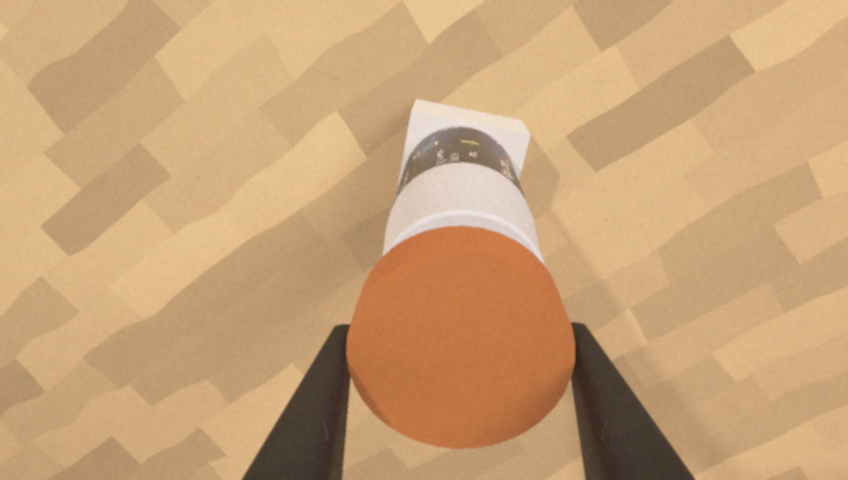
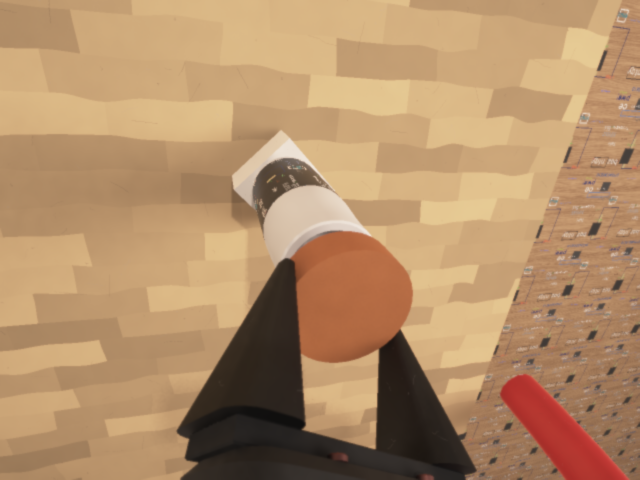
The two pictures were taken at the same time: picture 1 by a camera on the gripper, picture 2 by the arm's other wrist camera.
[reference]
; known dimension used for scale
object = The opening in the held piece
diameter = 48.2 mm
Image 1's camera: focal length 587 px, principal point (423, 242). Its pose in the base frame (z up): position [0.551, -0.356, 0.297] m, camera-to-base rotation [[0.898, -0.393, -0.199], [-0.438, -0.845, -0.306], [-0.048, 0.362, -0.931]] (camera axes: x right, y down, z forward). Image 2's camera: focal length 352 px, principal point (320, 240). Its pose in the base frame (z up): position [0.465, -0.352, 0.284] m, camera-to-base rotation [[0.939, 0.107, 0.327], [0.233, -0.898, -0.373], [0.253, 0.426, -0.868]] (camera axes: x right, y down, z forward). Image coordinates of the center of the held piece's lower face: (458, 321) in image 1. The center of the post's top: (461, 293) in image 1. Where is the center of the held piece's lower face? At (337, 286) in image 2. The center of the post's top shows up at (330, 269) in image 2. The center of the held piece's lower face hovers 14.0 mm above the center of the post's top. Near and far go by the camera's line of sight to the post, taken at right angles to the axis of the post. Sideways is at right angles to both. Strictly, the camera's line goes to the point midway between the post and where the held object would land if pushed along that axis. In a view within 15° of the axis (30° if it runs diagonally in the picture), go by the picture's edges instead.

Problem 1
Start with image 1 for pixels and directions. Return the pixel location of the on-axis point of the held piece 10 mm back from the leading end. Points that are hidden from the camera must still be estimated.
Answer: (459, 342)
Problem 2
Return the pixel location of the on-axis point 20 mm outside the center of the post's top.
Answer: (462, 330)
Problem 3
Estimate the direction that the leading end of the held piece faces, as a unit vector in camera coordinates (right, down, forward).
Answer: [0.05, -0.36, 0.93]
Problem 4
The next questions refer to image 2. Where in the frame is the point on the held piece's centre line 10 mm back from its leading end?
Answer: (345, 300)
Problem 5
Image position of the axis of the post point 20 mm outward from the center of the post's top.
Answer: (344, 294)
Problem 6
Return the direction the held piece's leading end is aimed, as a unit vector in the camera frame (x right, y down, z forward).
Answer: [-0.25, -0.43, 0.87]
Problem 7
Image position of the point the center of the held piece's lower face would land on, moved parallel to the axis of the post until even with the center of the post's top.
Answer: (328, 269)
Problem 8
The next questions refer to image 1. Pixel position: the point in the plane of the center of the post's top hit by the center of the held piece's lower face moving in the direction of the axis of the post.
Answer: (458, 296)
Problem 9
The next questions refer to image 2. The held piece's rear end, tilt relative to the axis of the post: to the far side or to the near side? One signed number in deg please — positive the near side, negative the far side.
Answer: -0.1
